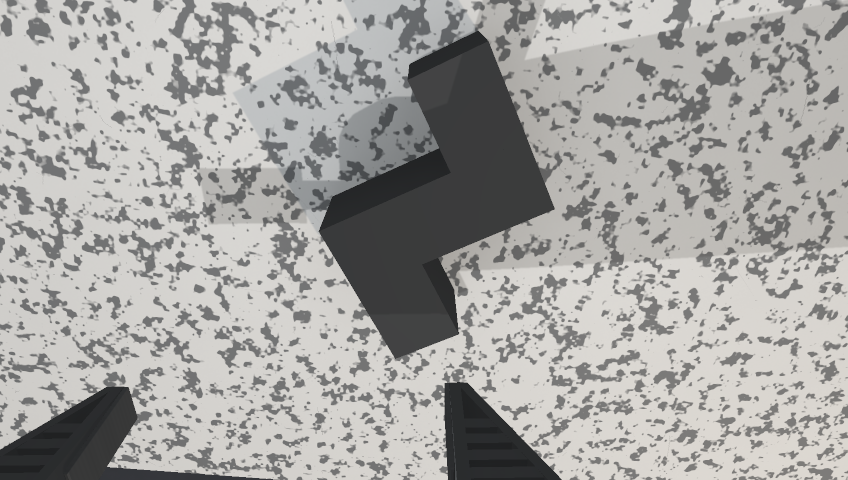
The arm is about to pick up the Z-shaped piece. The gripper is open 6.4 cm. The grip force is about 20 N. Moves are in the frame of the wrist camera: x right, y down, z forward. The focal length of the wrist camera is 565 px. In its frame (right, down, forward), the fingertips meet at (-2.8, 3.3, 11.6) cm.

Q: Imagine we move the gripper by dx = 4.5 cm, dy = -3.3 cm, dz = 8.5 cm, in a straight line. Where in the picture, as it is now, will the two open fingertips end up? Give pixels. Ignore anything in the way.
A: (383, 241) and (562, 239)

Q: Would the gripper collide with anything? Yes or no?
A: Yes

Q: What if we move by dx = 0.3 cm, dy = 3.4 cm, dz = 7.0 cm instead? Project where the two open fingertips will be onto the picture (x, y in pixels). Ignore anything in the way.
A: (252, 444) and (447, 442)
